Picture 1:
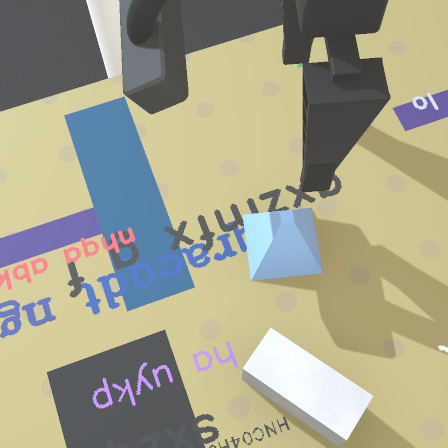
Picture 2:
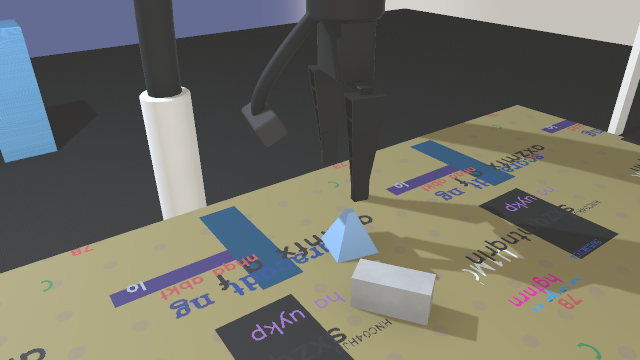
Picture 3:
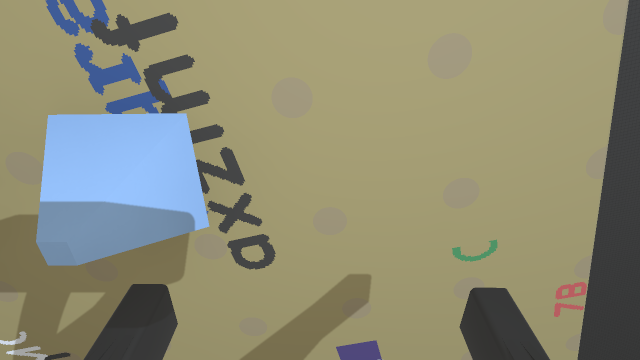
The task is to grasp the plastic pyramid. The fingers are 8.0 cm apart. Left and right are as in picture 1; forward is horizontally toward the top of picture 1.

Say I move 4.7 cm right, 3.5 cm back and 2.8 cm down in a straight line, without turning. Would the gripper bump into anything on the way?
No
